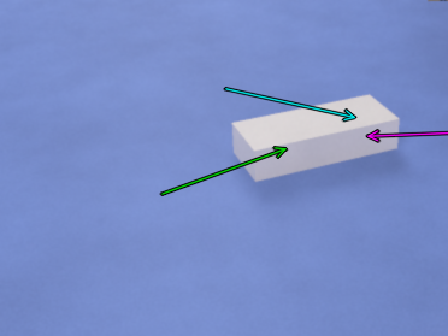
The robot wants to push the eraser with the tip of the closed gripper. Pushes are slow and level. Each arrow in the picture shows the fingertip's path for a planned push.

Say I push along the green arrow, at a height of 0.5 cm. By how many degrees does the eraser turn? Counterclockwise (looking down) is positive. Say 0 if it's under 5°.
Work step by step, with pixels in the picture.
The push goes from (162, 194) to (285, 149).
In the picture, it goes mostly right.
The center of mass is at (315, 135).
The push's line passes through the center of mass.
Pushing right, through the center of mass, slides it with almost no turn.
Answer: 0
